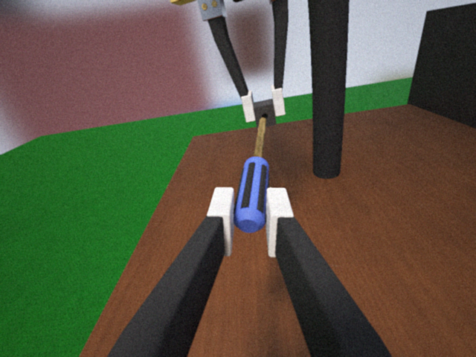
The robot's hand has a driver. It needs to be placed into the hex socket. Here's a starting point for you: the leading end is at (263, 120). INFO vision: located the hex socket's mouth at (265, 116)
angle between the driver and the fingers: 15°
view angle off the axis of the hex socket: 16°
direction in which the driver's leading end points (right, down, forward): [0.13, -0.64, 0.76]

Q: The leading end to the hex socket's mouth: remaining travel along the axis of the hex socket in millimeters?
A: Unclear at this size: about 8 to 33 mm. A closer look would help.
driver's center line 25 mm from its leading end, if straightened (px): (263, 129)

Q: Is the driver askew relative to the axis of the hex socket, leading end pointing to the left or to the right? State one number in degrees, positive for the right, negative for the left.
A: +4

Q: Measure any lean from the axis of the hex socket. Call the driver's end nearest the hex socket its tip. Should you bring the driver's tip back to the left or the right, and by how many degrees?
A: The left, 4°

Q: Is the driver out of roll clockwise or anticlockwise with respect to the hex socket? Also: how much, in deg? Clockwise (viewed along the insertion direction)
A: Unclear from this view: somewhere between 25° clockwise and 13° anticlockwise. A closer look or another angle would help.

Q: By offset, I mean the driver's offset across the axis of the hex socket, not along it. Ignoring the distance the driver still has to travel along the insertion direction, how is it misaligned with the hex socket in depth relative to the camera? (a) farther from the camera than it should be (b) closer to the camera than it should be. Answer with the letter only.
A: b

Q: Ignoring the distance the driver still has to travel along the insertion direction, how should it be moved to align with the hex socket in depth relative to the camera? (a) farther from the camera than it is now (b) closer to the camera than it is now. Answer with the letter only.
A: a

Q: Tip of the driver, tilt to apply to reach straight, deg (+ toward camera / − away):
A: -8°
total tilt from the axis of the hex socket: 9°
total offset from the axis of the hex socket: 2.5 mm
